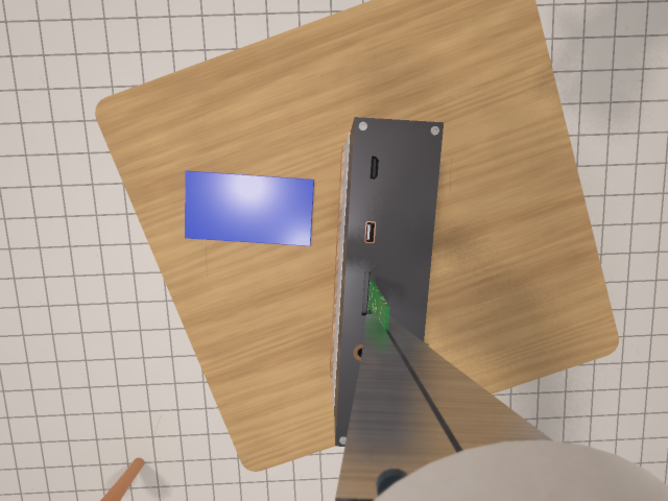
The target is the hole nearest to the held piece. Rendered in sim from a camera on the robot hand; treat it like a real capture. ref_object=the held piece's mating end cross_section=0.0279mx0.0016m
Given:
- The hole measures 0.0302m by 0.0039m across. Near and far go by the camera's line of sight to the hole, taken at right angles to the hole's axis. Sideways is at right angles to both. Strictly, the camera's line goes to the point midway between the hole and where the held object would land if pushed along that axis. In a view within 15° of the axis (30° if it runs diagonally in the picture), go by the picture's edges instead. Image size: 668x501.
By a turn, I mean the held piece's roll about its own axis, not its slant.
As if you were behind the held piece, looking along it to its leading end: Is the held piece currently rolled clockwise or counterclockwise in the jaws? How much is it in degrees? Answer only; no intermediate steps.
0 deg

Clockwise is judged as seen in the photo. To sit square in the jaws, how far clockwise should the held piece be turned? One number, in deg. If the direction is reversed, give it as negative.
0
